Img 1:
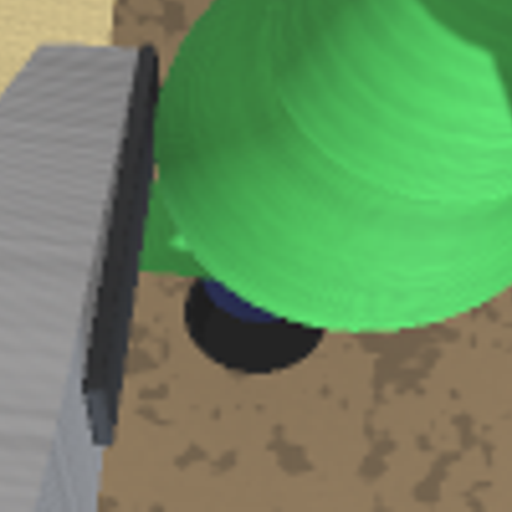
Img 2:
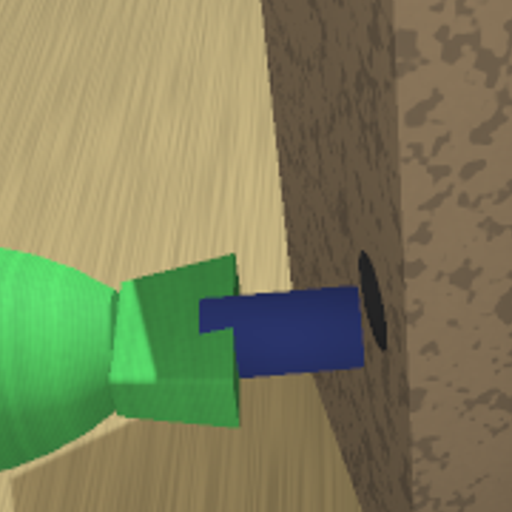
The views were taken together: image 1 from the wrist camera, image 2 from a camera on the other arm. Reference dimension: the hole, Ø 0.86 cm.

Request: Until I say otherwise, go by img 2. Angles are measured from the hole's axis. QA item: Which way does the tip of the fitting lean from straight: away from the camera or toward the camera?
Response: The tip leans 9° toward the camera.
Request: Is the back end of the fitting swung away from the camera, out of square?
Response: Yes
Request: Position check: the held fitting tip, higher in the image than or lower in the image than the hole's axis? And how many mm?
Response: 2.0 mm lower
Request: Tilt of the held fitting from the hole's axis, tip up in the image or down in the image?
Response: Down
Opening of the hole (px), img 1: [256, 312]
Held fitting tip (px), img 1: [258, 273]
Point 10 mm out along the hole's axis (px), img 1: [246, 286]
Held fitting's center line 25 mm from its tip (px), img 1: [328, 191]
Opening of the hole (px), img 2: [372, 300]
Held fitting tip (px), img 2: [361, 326]
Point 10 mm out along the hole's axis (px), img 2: [263, 324]
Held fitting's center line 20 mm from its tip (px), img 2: [140, 345]
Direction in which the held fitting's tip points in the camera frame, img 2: [1.00, -0.08, 0.04]
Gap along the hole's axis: 1.2 mm
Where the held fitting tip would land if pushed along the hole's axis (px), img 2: [373, 323]
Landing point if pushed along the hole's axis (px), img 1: [259, 276]
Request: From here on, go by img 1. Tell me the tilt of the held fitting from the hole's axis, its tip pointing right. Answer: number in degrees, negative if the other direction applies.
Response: -12
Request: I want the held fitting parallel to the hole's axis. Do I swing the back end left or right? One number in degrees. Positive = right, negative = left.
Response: -12
